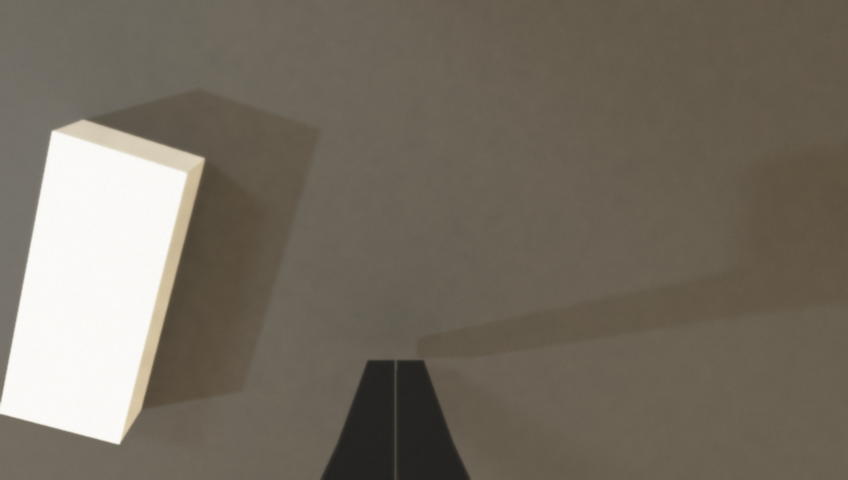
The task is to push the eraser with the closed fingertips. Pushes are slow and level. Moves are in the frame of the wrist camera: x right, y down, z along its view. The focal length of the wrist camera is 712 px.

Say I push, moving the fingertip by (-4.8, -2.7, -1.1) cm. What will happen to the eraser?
It slides, and turns counterclockwise by about 30° (seen from above).

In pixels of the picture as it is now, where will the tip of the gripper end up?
(118, 226)

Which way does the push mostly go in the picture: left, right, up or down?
left

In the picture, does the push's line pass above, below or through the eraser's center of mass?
Above it
